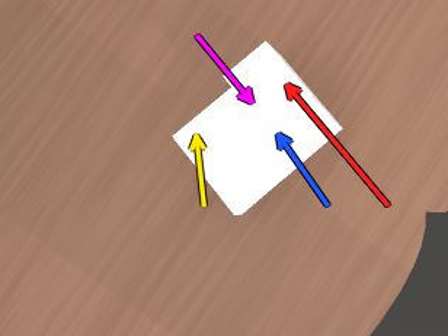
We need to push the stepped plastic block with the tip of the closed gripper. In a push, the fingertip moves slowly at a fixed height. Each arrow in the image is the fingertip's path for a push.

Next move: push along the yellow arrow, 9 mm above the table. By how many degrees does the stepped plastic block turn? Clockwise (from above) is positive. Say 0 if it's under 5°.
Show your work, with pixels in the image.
The push goes from [203, 205] to [196, 136].
In the image, it goes mostly up.
The center of mass is at [267, 120].
The push's line passes left of the center of mass.
Pushing up, left of the center of mass, turns it clockwise.
Answer: 26
